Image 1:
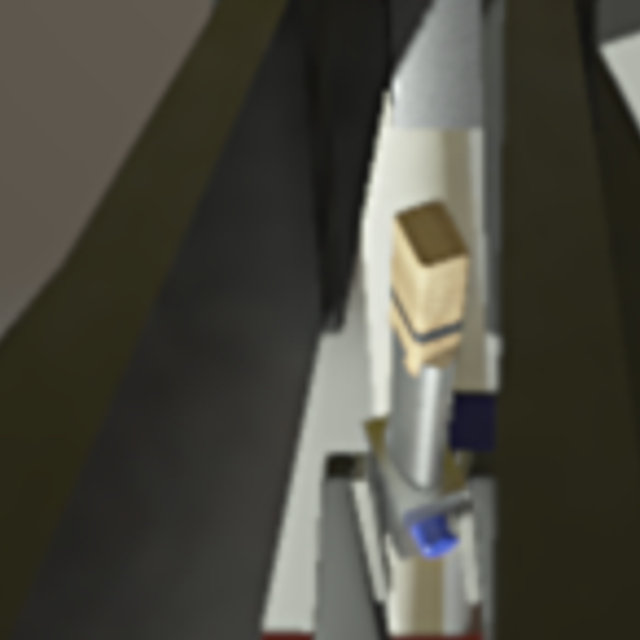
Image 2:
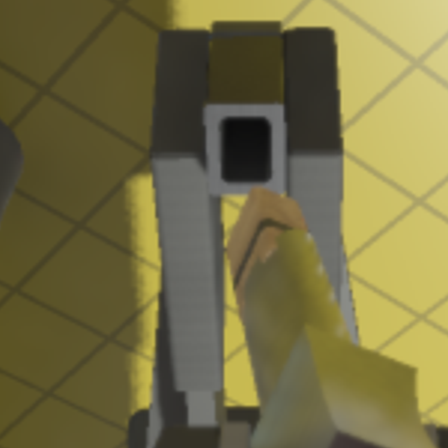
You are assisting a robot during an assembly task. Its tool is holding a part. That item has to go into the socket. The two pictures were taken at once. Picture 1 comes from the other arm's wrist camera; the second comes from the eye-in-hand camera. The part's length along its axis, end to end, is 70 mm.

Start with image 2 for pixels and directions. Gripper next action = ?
Tilt the part's rear end 4.6° left and 12.2° away from the camera, pivoting on its leading end. Twist it 25.6° counterclockwise, as seen from its rear end. Shift the part 0.2 cm left. Then slide it straight in.

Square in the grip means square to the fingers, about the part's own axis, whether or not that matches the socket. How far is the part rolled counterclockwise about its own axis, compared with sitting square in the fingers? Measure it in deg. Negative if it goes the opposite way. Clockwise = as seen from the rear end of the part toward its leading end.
-24.7

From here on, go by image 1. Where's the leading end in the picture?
[431, 232]

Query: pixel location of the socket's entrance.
[444, 90]

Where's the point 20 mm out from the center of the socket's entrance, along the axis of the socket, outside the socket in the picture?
[451, 248]

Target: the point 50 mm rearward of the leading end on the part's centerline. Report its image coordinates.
[414, 450]

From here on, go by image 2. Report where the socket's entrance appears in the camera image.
[245, 150]

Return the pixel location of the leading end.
[262, 227]

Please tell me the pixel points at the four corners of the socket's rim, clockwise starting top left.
[218, 116], [271, 116], [272, 183], [221, 184]

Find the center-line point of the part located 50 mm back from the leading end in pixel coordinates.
[318, 422]

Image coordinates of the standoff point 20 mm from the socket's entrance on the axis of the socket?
[243, 237]

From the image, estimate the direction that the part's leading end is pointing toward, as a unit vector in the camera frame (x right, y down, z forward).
[-0.12, -0.42, 0.90]

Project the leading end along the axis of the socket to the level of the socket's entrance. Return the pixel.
[262, 150]

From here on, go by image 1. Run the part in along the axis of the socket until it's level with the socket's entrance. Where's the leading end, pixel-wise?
[424, 90]
